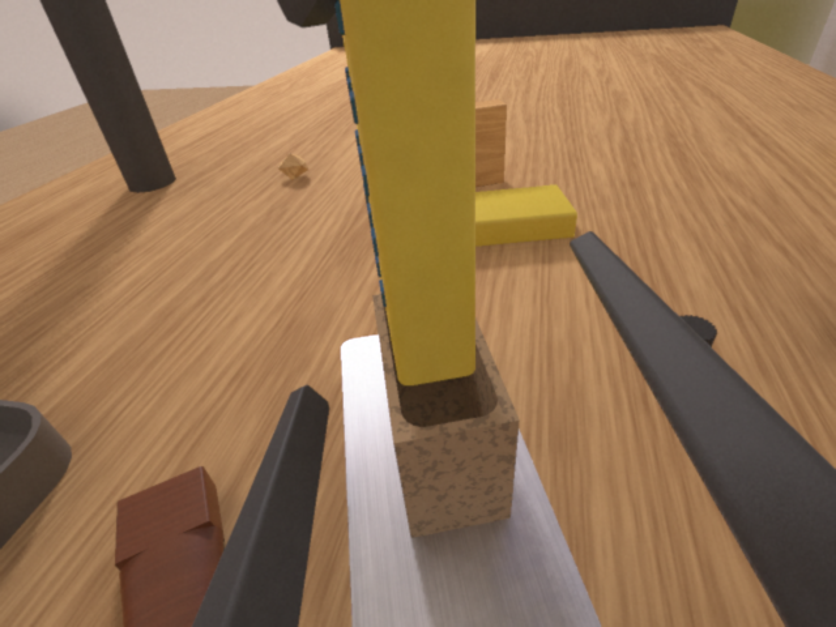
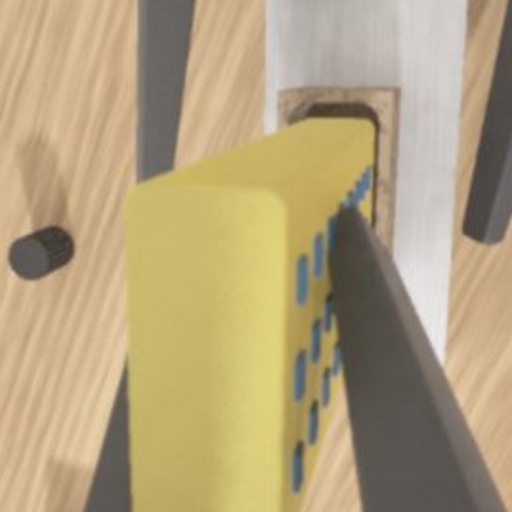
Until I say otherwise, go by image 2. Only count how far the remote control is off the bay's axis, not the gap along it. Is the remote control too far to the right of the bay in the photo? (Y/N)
Y
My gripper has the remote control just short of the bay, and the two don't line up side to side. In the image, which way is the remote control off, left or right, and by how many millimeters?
Right, 2 mm
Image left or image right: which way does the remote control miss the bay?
Image right
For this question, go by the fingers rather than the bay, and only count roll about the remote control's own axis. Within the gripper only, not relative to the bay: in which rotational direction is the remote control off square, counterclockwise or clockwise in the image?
Clockwise
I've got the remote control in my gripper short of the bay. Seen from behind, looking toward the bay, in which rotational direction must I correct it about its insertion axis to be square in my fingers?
Counter-clockwise
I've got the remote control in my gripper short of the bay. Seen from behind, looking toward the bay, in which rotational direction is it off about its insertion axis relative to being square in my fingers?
Clockwise
